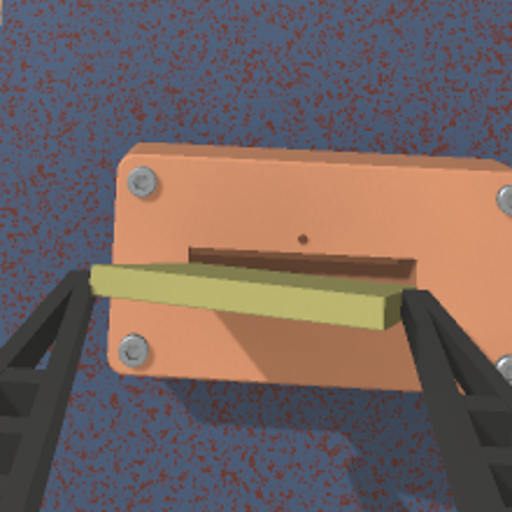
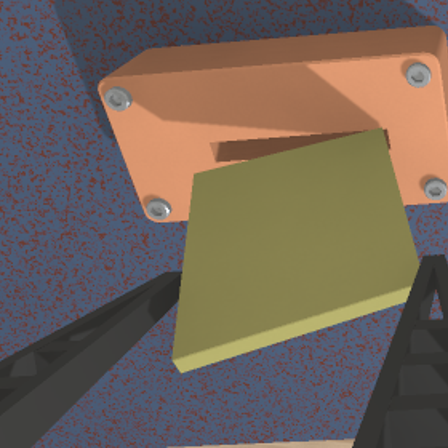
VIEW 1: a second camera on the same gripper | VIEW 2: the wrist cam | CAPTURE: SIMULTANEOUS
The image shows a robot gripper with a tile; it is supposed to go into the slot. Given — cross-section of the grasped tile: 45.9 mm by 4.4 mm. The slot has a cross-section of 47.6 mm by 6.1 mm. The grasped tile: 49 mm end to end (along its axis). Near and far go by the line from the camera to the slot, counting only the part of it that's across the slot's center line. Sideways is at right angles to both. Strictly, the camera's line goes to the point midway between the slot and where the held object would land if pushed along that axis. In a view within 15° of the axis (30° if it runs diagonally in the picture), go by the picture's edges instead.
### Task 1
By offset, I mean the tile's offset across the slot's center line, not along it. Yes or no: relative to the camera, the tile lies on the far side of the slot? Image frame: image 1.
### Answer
Yes
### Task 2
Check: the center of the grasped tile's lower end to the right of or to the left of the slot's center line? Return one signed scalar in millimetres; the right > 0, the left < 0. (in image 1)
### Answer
-1.3
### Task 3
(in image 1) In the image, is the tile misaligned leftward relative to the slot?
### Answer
Yes
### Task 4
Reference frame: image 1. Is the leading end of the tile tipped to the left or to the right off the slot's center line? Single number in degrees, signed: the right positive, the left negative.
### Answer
+12
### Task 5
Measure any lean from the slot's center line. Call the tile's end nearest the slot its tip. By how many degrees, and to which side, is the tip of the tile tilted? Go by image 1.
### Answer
12° to the right
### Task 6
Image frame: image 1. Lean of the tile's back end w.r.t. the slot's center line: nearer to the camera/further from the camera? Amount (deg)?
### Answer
Nearer, 18°
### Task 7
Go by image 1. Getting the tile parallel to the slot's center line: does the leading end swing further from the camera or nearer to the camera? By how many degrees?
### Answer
Nearer, 18°
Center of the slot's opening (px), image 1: [301, 268]
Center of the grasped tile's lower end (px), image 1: [300, 285]
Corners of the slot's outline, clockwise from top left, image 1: [188, 247], [417, 259], [416, 289], [187, 277]
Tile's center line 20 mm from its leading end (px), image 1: [276, 289]
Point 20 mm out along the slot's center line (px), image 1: [311, 296]
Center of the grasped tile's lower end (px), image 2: [293, 155]
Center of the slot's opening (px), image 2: [300, 145]
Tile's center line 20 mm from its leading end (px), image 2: [298, 212]
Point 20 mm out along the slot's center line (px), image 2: [274, 189]
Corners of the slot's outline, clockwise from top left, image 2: [209, 142], [387, 129], [390, 149], [215, 162]
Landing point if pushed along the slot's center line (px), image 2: [302, 140]
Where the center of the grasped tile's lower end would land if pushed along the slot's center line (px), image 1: [297, 275]
